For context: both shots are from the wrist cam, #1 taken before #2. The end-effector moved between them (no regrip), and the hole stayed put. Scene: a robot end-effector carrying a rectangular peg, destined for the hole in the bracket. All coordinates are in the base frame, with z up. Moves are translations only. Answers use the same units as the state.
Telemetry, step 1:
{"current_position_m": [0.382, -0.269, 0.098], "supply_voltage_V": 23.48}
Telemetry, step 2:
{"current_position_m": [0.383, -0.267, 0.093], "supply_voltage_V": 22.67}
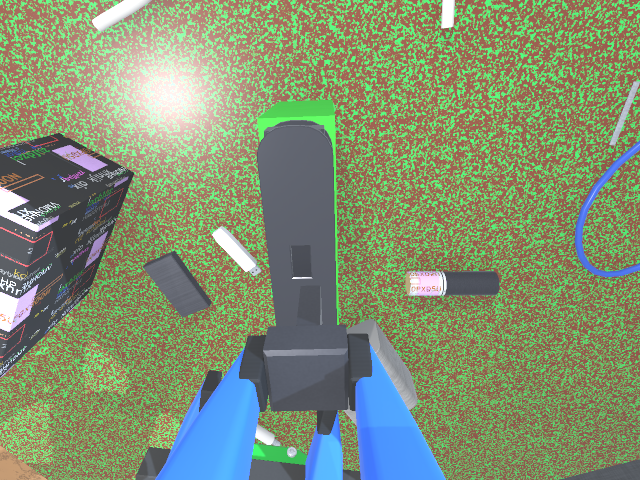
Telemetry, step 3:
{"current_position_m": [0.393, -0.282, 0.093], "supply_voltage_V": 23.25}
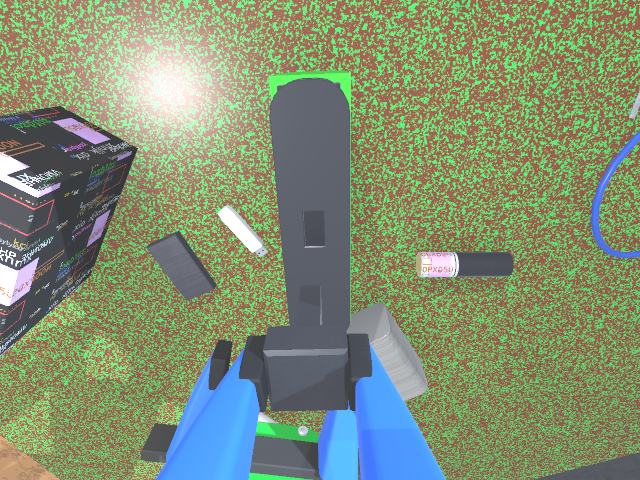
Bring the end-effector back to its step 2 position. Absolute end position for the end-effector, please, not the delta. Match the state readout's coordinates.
[0.383, -0.267, 0.093]
